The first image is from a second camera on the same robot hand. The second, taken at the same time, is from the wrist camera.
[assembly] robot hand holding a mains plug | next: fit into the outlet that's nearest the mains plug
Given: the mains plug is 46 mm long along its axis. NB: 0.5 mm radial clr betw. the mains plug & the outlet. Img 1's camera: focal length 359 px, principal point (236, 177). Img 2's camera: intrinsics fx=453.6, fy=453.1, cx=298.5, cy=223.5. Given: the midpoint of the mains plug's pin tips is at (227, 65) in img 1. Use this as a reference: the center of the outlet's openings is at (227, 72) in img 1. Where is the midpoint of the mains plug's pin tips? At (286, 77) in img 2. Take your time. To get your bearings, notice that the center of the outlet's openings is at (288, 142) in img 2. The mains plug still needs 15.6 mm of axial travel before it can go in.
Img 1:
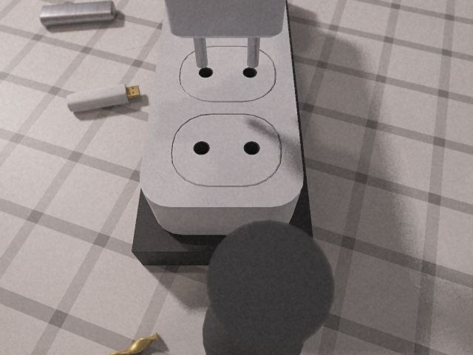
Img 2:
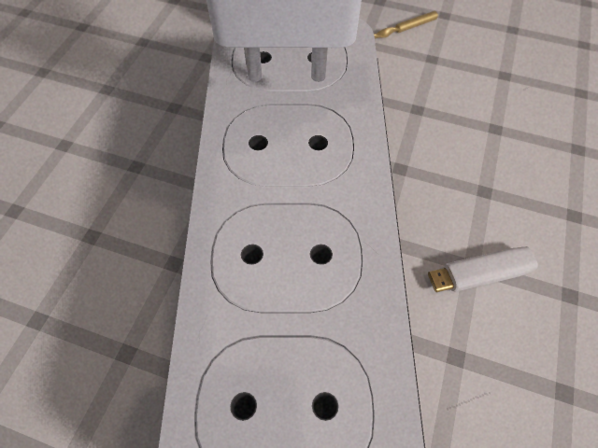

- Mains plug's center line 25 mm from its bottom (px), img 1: (225, 2)
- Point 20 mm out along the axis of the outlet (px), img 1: (226, 33)
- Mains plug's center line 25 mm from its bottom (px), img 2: (284, 4)
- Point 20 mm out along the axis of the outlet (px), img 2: (286, 96)
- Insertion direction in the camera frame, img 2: [0.00, 0.49, 0.87]
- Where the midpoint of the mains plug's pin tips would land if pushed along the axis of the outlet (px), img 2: (287, 113)
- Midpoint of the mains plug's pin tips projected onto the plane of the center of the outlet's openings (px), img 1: (228, 93)
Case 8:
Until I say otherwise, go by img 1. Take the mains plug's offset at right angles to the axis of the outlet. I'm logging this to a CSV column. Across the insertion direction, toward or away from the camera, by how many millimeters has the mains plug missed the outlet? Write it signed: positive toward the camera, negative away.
12.1
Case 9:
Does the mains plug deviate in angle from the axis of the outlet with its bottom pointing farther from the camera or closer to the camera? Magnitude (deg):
Closer, 3°
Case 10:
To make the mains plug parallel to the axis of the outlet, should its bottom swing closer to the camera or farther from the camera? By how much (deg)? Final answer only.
Farther, 3°
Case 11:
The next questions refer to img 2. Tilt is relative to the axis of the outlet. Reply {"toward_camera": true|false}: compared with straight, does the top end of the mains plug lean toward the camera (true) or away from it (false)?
{"toward_camera": true}
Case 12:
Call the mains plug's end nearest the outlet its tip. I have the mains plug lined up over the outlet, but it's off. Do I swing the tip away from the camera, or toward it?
Toward the camera.
